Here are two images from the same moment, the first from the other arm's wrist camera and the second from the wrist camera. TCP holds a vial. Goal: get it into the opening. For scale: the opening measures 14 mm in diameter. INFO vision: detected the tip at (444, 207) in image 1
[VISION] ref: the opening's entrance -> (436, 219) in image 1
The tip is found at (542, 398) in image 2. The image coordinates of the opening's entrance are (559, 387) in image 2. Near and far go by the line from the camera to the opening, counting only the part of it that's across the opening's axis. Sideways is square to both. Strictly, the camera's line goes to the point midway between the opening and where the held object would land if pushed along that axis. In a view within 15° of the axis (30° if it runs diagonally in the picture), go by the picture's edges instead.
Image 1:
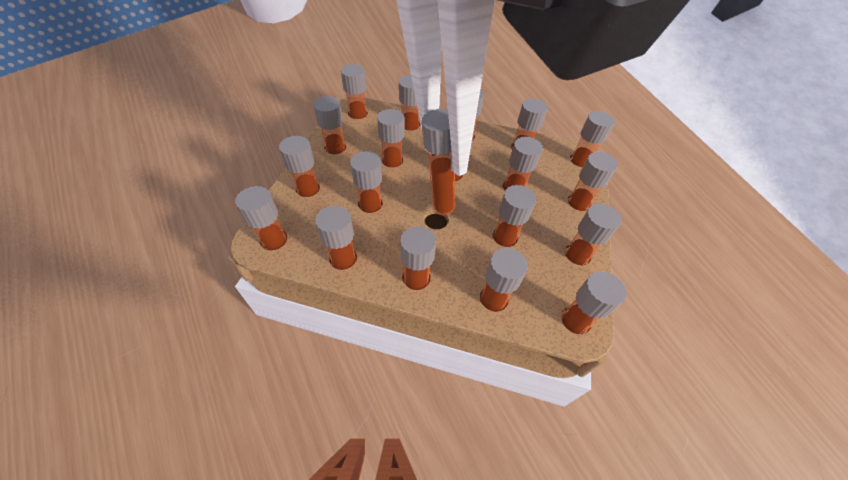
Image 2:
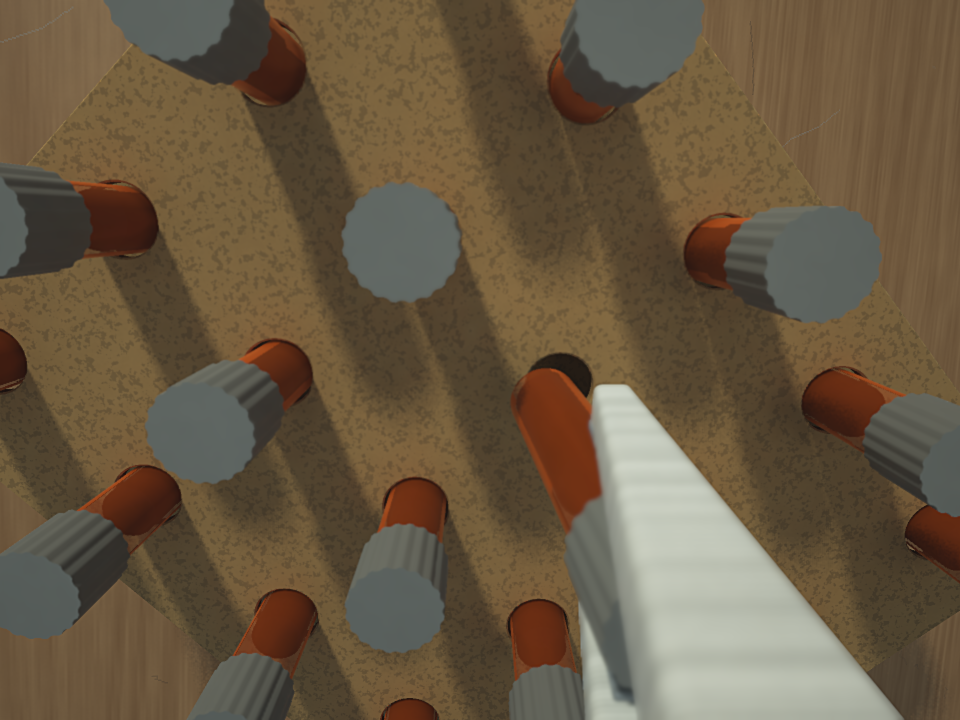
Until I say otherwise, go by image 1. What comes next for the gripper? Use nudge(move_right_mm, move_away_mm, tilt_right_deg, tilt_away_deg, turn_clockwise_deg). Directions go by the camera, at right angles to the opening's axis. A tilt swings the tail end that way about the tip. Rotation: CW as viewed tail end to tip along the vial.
nudge(-3.7, -2.7, 7, 2, 0)
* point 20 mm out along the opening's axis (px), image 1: (438, 195)
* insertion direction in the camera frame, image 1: [-0.04, 0.59, 0.81]
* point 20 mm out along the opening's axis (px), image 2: (576, 421)
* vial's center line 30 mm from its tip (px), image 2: (590, 475)
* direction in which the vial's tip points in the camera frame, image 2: [-0.12, -0.29, 0.95]
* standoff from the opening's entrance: 0.8 cm
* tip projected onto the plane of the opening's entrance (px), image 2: (538, 386)
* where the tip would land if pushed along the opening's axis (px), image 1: (442, 216)

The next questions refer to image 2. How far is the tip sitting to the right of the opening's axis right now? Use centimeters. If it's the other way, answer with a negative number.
-0.4

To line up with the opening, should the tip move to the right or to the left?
right
